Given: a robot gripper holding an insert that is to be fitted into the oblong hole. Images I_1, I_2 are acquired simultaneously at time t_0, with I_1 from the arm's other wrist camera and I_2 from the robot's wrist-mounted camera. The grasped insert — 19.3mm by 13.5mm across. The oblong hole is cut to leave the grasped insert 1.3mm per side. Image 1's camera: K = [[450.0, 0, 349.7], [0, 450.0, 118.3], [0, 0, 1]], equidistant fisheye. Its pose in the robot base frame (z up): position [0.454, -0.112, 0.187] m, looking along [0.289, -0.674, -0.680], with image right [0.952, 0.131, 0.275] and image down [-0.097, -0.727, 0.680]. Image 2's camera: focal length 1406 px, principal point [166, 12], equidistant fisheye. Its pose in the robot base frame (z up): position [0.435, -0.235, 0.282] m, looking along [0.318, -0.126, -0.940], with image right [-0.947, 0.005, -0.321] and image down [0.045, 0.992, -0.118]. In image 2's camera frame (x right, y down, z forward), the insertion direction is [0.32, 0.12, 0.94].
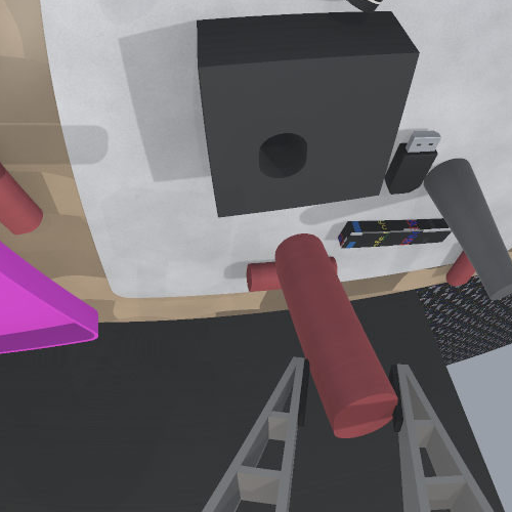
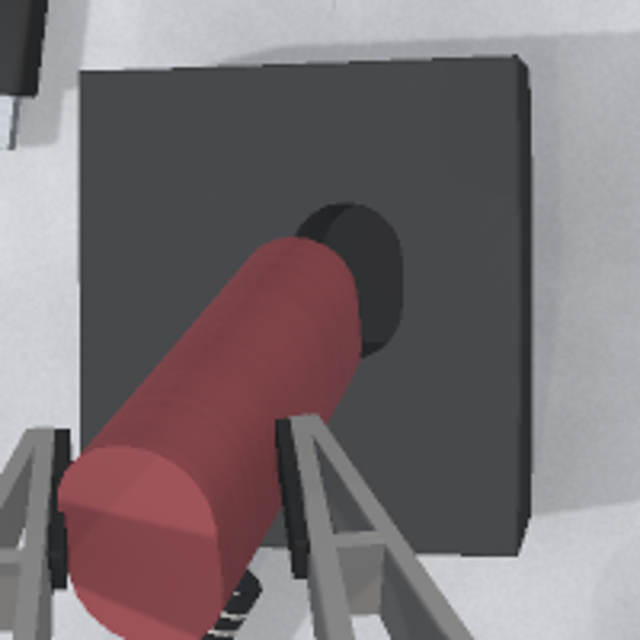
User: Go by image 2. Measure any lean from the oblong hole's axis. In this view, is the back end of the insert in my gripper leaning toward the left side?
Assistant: Yes

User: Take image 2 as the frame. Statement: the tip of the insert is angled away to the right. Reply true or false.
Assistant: true

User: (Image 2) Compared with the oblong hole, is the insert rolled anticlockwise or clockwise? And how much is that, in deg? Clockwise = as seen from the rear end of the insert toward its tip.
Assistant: 1 deg anticlockwise

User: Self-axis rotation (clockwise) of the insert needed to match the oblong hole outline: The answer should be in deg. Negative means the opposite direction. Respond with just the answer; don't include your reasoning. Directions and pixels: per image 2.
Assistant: 1

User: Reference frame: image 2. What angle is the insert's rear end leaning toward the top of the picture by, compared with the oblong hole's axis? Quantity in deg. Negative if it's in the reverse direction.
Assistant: -17

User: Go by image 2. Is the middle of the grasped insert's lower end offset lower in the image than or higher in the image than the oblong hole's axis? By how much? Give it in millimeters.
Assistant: 1 mm lower

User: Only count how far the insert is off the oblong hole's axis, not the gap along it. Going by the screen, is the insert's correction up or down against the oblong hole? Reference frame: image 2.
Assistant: The correction is up on the screen.
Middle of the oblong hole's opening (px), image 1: [283, 156]
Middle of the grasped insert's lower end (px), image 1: [299, 260]
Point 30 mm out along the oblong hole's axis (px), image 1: [302, 233]
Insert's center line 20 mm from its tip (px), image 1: [321, 314]
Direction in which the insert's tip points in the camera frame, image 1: [-0.34, -0.43, 0.84]
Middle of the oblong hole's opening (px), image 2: [345, 281]
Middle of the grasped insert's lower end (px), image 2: [300, 318]
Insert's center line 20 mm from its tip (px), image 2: [247, 396]
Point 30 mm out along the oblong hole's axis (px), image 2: [294, 298]
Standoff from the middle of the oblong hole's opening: 39 mm
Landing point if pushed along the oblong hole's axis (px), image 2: [365, 292]
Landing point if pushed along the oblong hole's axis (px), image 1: [274, 154]

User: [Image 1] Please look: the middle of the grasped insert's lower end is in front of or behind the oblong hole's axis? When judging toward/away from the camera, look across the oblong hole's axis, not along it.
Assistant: In front
